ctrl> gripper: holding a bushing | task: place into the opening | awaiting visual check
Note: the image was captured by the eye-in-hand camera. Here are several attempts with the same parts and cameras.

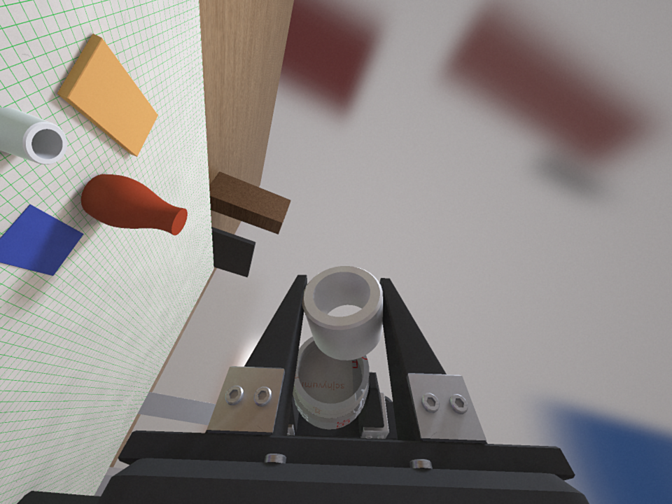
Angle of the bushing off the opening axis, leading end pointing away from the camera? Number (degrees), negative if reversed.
1
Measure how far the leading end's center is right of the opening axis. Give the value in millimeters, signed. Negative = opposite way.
6.5
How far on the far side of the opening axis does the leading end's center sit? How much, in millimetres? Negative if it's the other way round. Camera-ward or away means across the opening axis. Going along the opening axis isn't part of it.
9.1
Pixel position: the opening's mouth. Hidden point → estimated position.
x=331, y=366
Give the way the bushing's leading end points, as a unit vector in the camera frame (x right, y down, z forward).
[0.13, 0.77, 0.62]

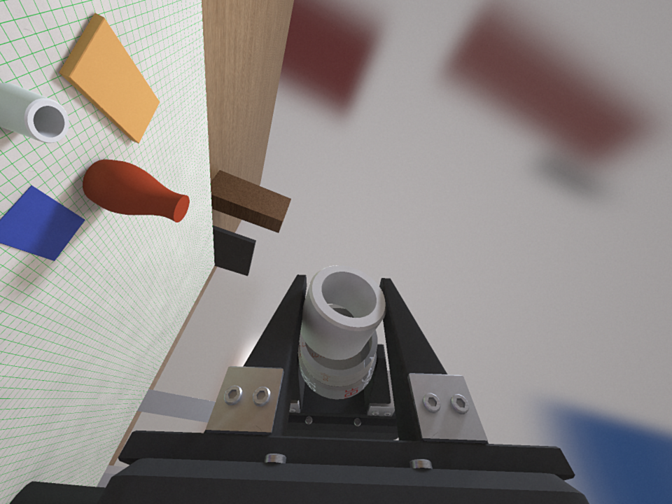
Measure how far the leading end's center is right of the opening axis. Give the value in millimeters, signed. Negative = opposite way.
-2.7
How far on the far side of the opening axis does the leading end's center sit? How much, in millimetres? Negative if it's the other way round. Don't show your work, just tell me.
-0.8
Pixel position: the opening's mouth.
x=338, y=335
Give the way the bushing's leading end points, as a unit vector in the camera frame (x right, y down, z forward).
[-0.27, 0.74, 0.61]

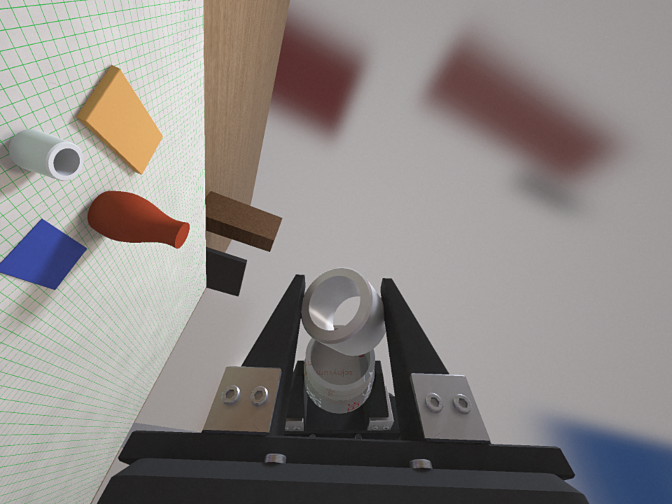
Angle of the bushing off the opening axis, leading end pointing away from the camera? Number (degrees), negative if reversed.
24
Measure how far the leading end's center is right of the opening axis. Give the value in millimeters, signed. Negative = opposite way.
5.8
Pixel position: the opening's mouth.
x=340, y=353
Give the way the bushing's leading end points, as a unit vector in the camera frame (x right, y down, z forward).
[0.43, 0.53, 0.73]
